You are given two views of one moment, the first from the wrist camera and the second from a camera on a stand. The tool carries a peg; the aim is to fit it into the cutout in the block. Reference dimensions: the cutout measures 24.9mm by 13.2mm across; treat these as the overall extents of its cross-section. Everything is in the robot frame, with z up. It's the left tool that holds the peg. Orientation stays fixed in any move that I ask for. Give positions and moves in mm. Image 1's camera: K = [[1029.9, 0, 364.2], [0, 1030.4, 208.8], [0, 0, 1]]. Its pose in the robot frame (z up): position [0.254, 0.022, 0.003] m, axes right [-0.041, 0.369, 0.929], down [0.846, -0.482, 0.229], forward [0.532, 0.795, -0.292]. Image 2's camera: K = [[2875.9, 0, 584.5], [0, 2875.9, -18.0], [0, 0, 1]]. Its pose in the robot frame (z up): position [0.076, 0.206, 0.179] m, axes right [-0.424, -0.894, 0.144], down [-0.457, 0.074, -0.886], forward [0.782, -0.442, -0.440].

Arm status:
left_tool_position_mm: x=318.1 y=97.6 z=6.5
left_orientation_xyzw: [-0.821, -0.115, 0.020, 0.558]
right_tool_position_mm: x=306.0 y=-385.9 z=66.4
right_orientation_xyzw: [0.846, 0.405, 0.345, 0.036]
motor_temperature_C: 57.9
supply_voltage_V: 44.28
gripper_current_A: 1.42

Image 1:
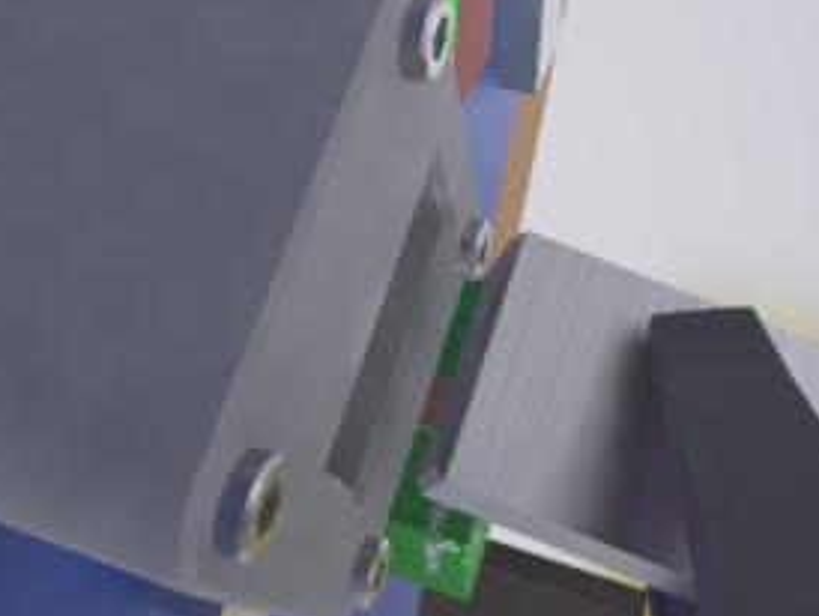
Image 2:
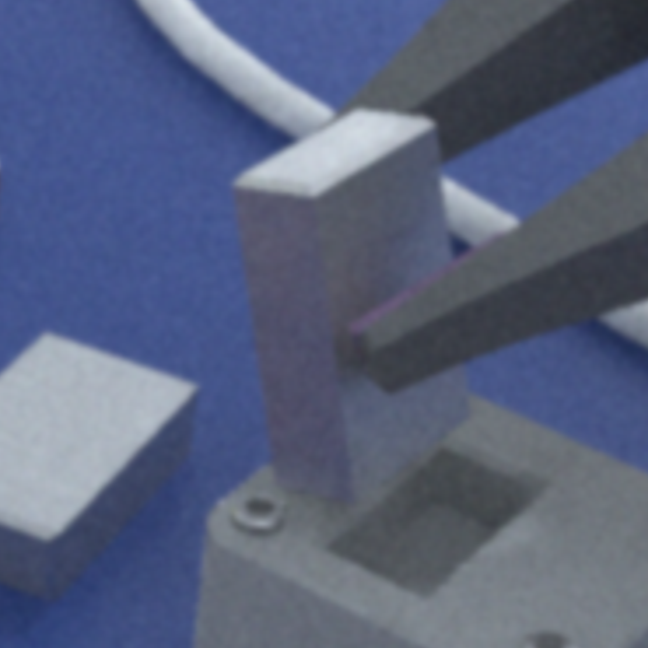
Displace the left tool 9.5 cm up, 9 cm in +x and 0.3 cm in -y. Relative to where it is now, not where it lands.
x=90.0 y=-3.0 z=95.0
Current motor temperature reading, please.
57.9 C
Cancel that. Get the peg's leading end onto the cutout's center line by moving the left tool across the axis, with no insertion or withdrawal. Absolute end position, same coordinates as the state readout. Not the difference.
x=312.5 y=92.1 z=6.5
